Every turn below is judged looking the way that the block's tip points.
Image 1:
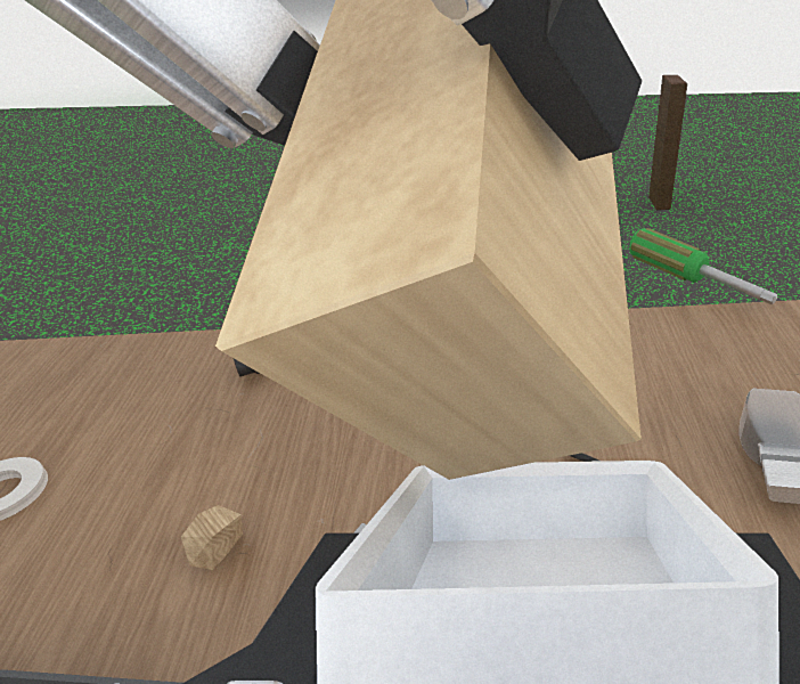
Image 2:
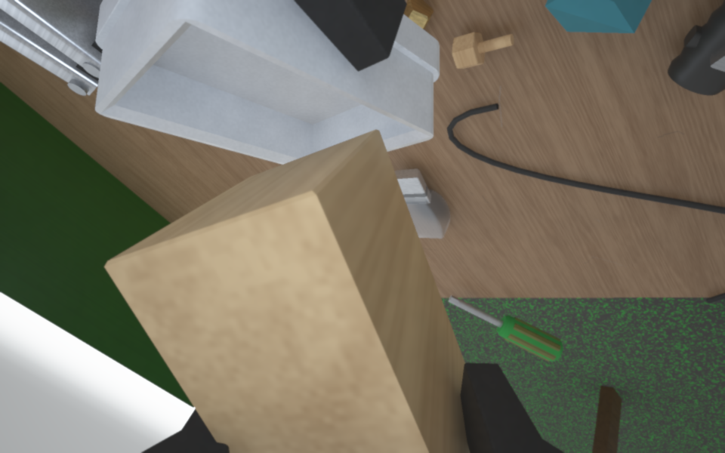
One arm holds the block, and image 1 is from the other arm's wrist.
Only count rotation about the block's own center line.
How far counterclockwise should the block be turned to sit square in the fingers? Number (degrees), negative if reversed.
-11
